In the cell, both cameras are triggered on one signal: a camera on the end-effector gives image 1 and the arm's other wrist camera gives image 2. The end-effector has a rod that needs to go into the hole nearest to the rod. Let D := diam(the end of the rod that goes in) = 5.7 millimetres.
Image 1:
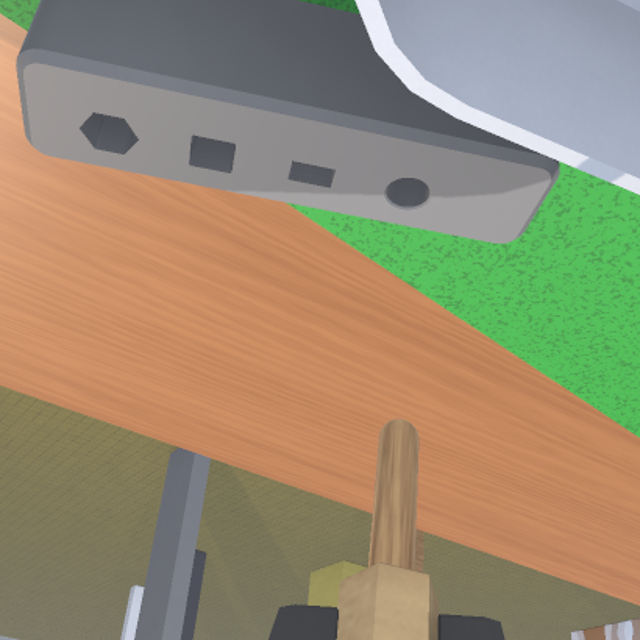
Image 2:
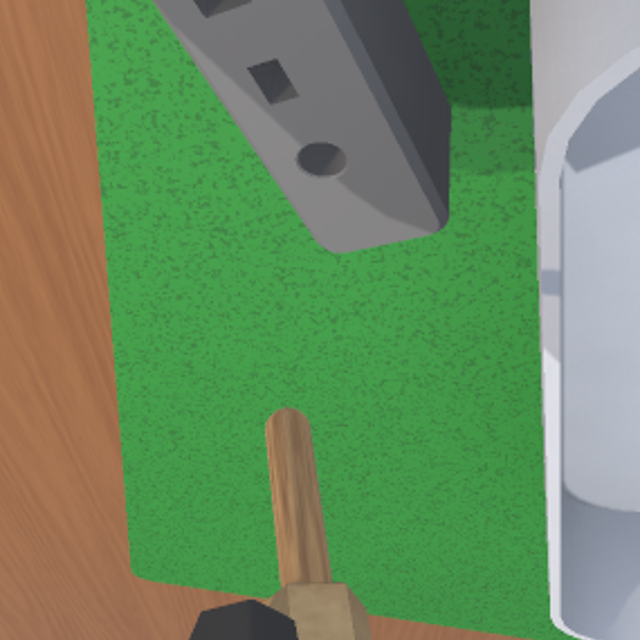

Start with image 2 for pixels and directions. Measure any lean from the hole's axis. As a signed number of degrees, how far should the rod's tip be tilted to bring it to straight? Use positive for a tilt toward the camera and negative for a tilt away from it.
+12°

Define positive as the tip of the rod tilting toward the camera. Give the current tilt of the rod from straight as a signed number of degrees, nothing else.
-12

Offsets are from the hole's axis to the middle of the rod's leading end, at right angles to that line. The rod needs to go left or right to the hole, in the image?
Right

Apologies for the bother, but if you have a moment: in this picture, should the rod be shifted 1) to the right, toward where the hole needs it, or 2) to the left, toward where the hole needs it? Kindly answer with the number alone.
1

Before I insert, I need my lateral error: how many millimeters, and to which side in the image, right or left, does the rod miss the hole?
1 mm, left

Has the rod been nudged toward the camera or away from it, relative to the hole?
Away from it

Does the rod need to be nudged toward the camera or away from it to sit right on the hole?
Toward it

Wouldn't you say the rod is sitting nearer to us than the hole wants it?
No

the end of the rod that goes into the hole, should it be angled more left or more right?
right

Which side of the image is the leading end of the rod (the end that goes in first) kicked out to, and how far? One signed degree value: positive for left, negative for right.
11°
